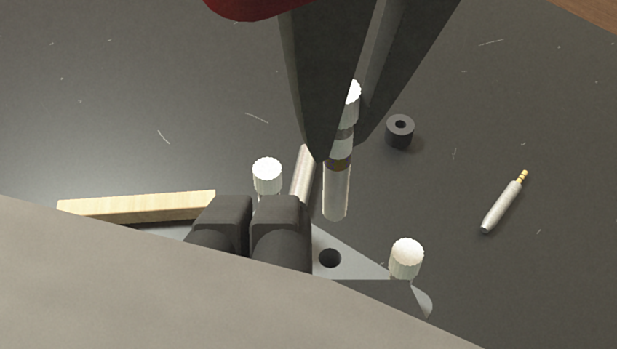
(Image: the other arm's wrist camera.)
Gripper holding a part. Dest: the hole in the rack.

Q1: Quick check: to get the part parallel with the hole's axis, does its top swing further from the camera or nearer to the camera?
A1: further
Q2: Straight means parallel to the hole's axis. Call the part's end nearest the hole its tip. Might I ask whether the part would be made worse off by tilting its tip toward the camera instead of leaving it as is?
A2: No
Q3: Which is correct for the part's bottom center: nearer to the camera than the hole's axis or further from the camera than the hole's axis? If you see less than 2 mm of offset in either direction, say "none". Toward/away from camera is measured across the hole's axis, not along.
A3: none
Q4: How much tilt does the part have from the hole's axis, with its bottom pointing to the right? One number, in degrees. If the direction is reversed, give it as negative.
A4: 0.9
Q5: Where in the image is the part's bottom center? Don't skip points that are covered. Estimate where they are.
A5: (334, 212)
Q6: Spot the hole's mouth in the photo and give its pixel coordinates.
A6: (329, 258)
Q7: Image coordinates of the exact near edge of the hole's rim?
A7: (329, 268)
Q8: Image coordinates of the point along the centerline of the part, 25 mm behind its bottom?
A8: (336, 180)
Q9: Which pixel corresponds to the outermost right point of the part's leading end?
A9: (345, 213)
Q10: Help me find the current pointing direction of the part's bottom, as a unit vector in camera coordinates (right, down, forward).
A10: [0.01, 0.57, 0.82]
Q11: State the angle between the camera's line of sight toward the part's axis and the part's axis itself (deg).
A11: 31.3°
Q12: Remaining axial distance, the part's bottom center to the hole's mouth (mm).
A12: 41.8 mm
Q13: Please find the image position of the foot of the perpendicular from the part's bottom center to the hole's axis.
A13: (333, 210)
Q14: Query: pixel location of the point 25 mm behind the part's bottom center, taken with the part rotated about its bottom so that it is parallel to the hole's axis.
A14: (337, 178)
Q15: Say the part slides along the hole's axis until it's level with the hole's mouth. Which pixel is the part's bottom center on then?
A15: (330, 259)
